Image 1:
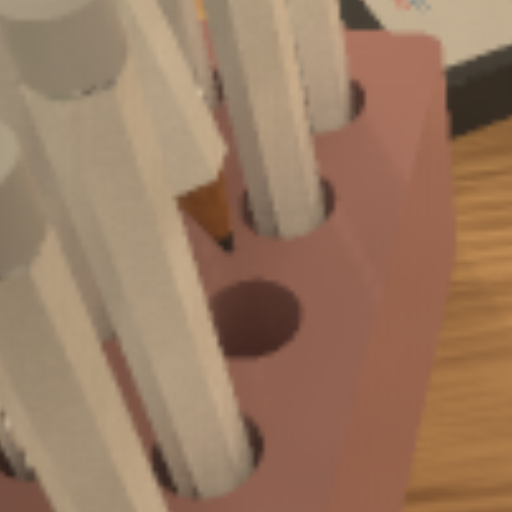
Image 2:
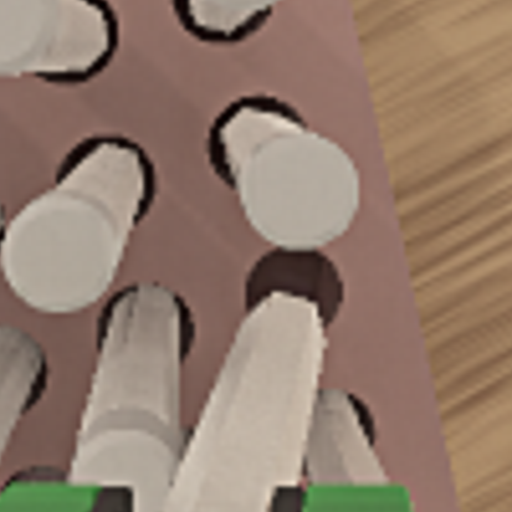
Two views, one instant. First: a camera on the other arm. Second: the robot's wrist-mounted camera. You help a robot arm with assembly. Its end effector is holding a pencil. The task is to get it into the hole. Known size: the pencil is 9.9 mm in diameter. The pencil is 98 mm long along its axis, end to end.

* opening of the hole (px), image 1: (250, 318)
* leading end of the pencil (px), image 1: (230, 250)
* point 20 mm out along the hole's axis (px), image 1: (221, 211)
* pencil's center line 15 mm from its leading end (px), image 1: (187, 165)
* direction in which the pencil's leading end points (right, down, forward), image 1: [0.21, 0.61, 0.76]
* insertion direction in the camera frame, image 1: [0.05, 0.62, 0.78]
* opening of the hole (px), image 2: (294, 293)
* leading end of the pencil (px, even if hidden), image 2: (293, 301)
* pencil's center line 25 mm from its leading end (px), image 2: (277, 353)
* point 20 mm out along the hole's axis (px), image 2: (306, 320)
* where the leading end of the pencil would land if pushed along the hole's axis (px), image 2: (287, 287)
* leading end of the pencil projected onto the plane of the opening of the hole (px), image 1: (247, 311)
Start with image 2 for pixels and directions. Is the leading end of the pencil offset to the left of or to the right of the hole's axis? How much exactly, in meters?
0.0009 m left
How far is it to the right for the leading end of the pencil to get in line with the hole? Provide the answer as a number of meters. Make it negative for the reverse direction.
+0.0009
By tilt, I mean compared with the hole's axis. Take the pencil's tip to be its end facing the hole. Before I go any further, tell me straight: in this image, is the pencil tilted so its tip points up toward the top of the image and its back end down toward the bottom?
Yes
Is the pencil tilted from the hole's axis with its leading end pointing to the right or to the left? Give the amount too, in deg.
9 degrees right
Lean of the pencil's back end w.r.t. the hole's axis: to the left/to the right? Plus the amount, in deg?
9 degrees left
